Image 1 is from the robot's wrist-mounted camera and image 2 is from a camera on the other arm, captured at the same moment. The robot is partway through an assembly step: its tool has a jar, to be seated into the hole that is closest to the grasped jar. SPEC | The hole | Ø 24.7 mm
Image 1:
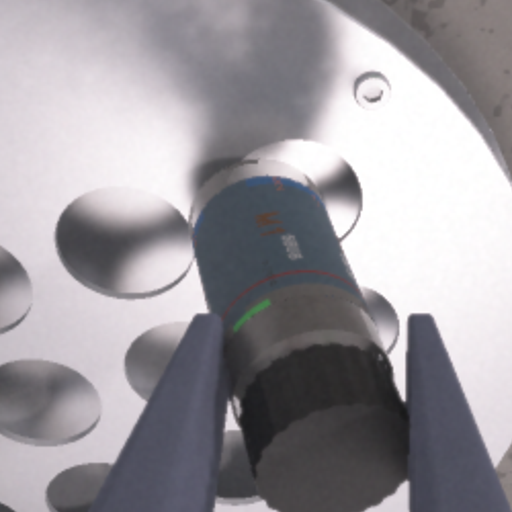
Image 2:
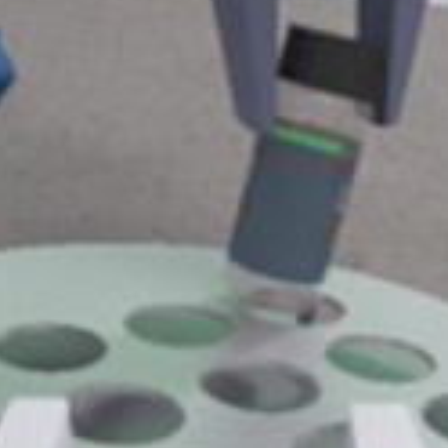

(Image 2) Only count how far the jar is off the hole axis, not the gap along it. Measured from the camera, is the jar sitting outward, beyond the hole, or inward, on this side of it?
Inward
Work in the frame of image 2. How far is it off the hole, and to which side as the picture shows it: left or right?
6.4 mm to the left
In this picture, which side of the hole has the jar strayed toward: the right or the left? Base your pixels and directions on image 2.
It has strayed toward the left.
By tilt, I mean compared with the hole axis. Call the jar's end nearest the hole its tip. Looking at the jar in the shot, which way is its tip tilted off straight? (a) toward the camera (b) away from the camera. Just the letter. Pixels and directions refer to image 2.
a
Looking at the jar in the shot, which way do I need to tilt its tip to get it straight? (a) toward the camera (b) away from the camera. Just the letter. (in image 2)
b
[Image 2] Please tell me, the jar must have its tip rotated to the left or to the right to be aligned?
To the right.
